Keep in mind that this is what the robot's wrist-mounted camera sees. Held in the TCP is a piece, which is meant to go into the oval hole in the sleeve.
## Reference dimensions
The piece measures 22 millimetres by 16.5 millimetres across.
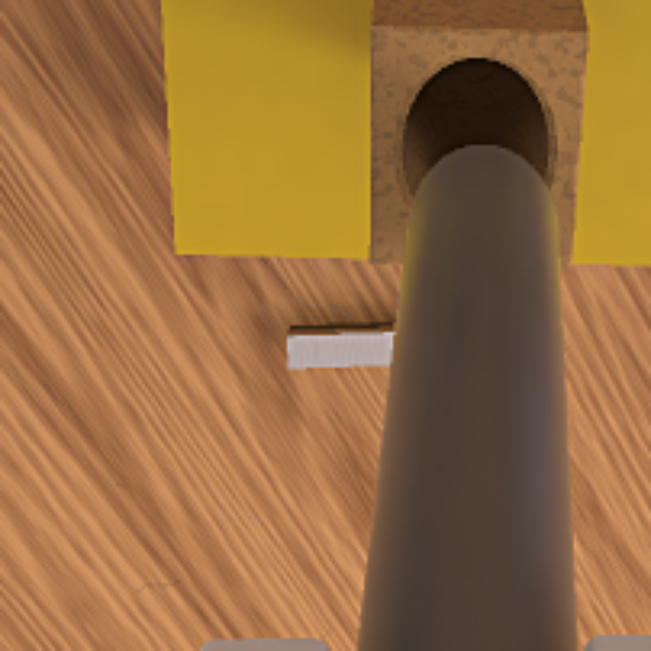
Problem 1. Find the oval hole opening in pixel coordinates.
(475, 153)
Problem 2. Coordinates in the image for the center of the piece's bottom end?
(483, 234)
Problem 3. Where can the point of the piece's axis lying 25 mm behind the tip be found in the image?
(478, 350)
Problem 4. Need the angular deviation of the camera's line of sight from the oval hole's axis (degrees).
24.2°
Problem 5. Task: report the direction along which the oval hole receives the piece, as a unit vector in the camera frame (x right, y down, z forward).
[-0.01, -0.50, 0.86]
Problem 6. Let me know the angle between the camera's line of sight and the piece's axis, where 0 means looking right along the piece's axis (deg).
26.7°
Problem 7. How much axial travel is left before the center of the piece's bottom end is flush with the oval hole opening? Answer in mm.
10.4 mm
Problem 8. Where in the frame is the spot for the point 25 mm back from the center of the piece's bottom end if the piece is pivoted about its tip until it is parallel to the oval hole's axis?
(488, 351)
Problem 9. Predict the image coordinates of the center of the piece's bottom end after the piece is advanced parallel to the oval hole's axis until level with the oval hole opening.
(481, 193)
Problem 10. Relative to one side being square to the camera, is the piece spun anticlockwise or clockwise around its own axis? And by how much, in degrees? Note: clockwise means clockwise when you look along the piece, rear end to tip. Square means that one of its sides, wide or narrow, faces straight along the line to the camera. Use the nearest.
Anticlockwise, 1.9°
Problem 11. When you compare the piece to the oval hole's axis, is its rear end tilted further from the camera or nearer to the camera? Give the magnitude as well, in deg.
Nearer, 0.3°
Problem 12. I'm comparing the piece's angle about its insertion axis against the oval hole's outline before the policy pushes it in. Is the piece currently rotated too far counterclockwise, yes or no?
Yes.
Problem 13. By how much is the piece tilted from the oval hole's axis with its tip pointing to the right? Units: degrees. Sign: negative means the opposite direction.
2.0
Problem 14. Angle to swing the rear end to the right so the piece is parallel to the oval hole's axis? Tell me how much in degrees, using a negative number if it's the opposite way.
2.0
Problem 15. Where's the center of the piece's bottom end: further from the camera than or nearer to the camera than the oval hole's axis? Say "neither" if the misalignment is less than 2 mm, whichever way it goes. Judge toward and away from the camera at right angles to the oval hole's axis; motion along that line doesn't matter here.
Further
